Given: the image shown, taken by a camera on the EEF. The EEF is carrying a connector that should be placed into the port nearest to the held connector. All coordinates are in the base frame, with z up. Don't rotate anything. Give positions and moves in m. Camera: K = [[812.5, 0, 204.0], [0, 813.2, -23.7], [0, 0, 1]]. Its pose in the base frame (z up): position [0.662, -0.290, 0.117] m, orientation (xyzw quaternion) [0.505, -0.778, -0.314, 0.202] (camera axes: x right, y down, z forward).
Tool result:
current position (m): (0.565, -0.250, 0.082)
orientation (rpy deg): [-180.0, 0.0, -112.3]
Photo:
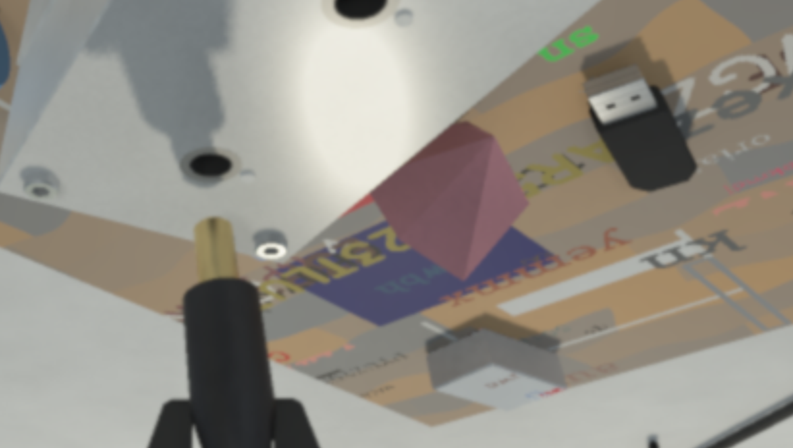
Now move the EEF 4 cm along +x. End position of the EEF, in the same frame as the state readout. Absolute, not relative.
(0.605, -0.250, 0.082)
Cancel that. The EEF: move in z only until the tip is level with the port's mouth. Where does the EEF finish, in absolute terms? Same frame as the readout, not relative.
(0.565, -0.250, 0.078)
